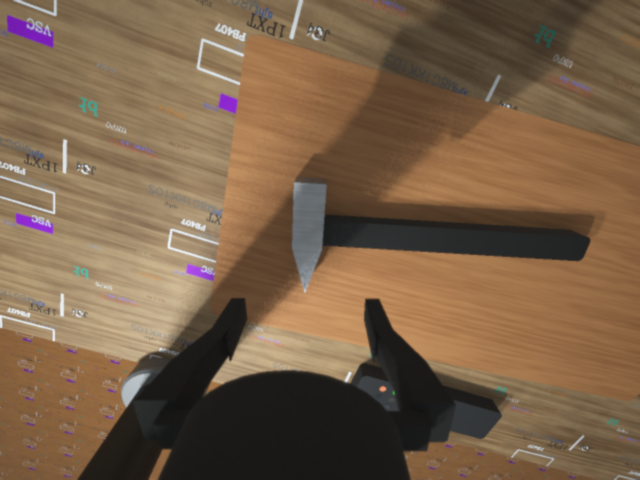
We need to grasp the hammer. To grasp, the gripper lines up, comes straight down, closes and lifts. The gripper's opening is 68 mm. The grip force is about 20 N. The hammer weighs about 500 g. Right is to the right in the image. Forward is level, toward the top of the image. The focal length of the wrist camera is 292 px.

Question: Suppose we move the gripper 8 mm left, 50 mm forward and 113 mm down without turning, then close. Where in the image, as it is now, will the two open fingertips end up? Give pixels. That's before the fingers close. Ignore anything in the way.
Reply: [263, 184] and [341, 184]

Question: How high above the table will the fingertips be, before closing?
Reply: 6 mm

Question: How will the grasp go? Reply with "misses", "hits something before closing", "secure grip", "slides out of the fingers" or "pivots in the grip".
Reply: secure grip
